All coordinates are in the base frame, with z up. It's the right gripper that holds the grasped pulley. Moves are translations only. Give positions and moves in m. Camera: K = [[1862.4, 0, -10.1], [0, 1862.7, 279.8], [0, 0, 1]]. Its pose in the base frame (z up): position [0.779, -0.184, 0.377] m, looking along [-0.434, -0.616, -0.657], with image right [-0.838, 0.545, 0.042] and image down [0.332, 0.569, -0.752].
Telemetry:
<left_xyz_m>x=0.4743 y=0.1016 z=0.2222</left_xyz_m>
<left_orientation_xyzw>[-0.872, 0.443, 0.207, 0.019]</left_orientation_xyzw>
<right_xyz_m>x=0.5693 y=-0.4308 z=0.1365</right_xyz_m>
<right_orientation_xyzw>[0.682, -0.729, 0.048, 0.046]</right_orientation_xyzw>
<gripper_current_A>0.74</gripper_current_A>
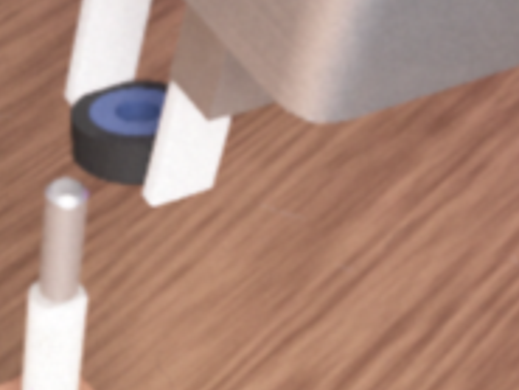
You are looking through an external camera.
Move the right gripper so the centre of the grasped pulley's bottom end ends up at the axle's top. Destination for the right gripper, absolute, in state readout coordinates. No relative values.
x=0.5851 y=-0.4340 z=0.1310

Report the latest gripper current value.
0.74 A
